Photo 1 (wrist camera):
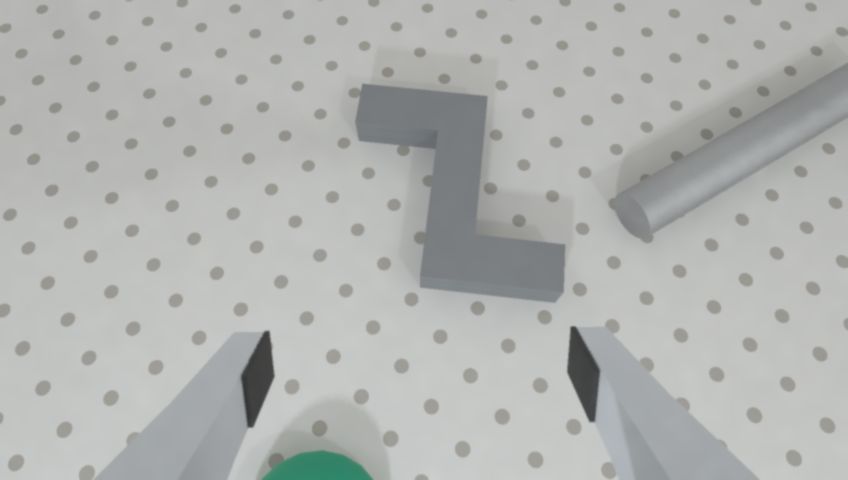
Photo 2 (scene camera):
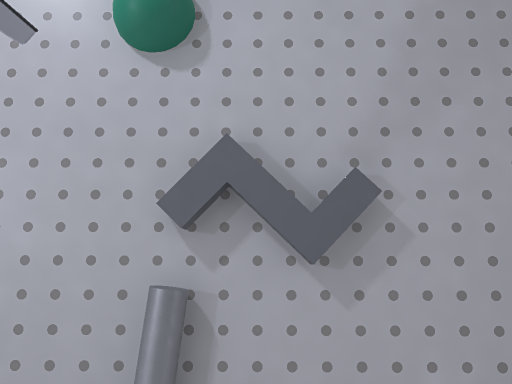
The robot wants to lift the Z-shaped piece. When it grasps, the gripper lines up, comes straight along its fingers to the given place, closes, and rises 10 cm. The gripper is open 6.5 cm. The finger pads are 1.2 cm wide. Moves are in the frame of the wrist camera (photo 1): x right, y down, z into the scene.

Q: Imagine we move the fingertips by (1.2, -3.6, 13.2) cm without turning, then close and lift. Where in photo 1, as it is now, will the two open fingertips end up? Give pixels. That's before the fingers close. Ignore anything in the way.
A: (376, 215) and (521, 213)

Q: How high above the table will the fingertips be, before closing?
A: 1.7 cm

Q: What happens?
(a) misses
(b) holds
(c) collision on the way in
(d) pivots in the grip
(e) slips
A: b

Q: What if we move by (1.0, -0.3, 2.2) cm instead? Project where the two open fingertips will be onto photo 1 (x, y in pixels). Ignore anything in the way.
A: (335, 323) and (586, 320)

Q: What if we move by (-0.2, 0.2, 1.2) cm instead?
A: (277, 354) and (548, 349)
